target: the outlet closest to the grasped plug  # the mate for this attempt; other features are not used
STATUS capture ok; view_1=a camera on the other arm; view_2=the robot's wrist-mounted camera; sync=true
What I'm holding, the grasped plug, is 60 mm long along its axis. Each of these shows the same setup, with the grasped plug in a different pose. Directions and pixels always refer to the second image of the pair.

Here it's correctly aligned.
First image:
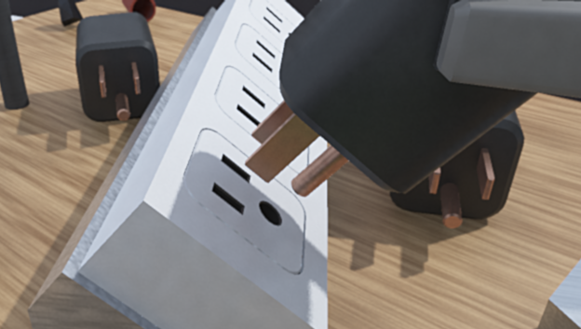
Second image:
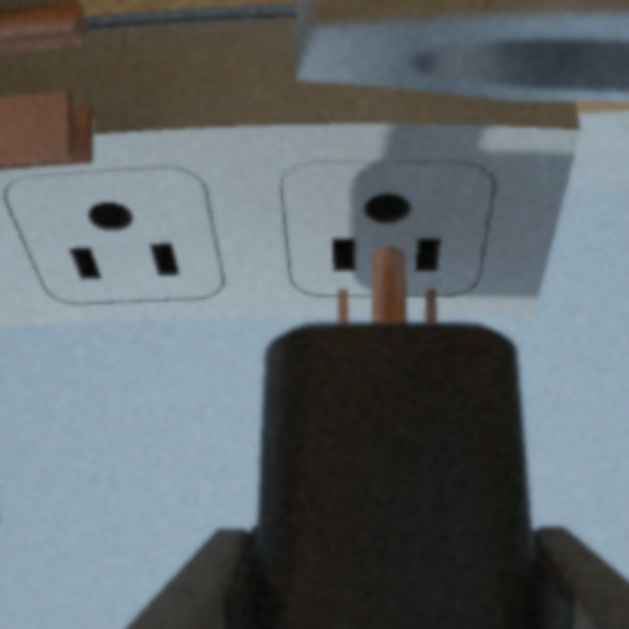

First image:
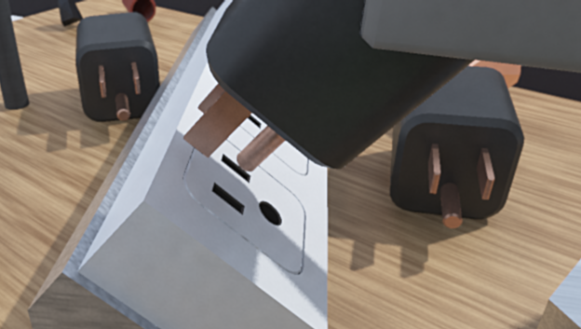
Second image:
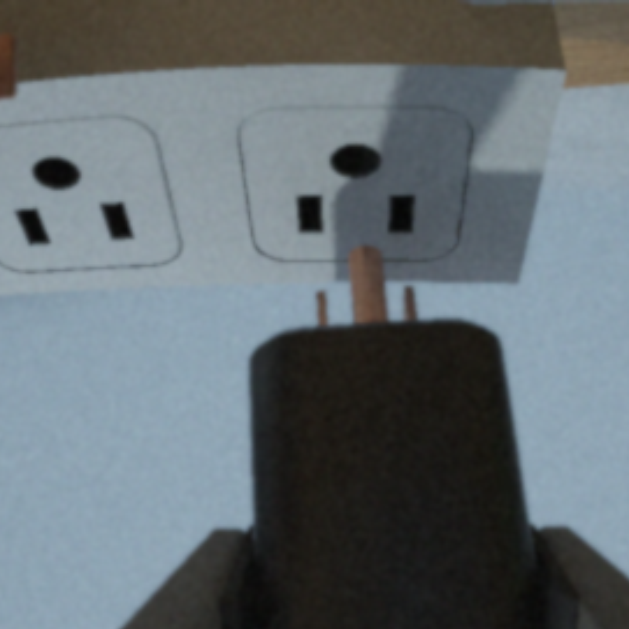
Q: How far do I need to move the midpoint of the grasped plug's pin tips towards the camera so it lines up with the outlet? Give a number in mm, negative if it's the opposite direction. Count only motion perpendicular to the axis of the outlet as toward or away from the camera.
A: 12.6
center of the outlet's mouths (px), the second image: (355, 190)
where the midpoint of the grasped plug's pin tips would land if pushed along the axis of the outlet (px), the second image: (364, 247)
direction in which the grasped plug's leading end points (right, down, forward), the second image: [-0.08, -0.93, 0.35]

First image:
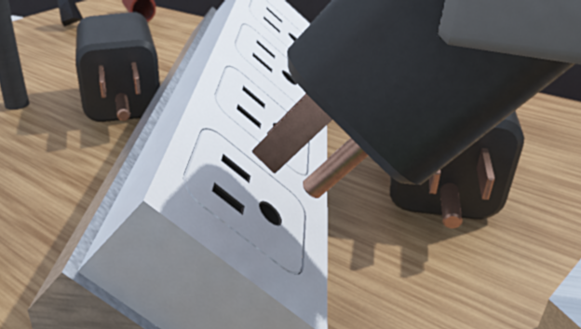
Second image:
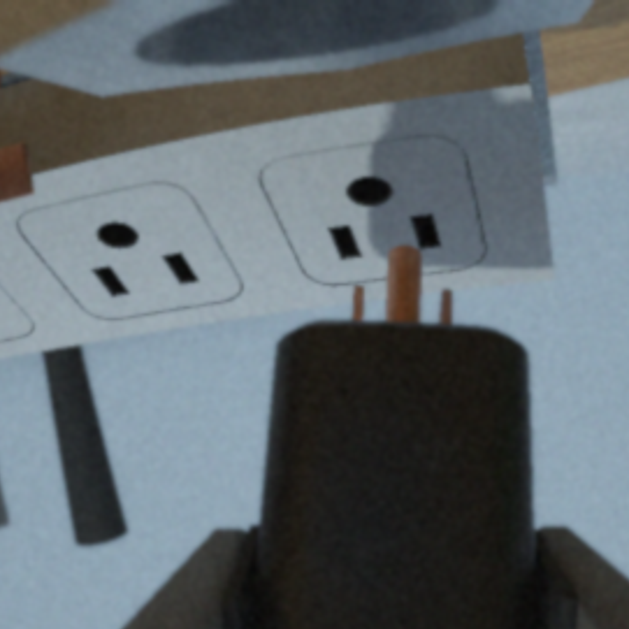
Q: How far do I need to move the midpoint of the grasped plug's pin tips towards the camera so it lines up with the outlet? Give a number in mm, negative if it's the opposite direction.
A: -0.8
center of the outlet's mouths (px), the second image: (378, 216)
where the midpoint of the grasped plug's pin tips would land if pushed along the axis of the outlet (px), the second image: (402, 213)
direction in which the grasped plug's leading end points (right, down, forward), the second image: [0.04, -0.94, 0.35]

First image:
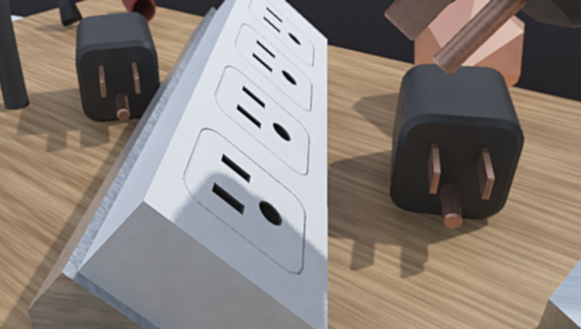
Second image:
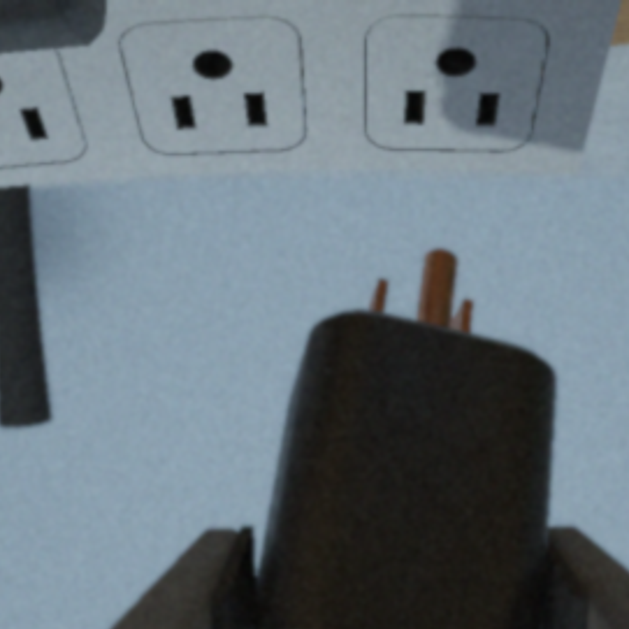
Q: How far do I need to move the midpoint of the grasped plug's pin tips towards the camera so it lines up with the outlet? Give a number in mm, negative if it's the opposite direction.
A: -2.9
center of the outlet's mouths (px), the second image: (453, 87)
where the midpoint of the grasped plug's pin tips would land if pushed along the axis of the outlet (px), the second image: (419, 77)
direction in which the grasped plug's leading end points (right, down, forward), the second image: [0.12, -0.93, 0.35]
